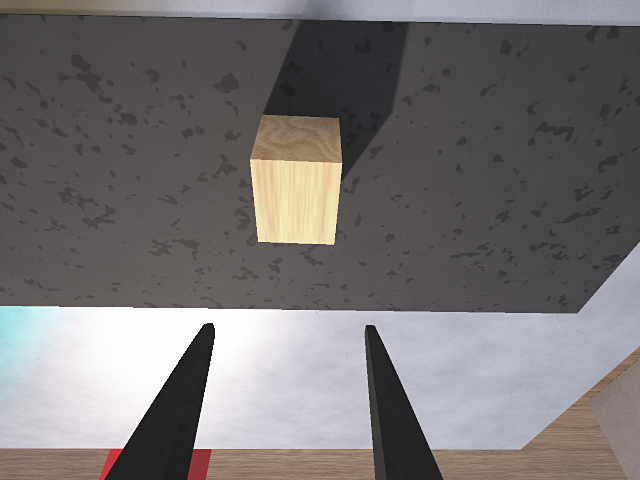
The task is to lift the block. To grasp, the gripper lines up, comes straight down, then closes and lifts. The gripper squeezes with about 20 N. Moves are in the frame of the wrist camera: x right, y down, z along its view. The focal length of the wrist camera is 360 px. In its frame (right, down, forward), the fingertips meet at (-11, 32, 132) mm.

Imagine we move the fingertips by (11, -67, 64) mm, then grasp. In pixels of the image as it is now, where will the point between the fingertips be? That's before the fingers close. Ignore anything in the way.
(319, 174)

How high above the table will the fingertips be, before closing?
22 mm

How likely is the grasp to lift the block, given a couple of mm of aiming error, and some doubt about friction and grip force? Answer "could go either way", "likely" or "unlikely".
unlikely

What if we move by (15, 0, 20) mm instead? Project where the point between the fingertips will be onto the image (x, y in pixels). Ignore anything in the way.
(329, 316)

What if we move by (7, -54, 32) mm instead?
(311, 192)

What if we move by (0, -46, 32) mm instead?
(295, 208)
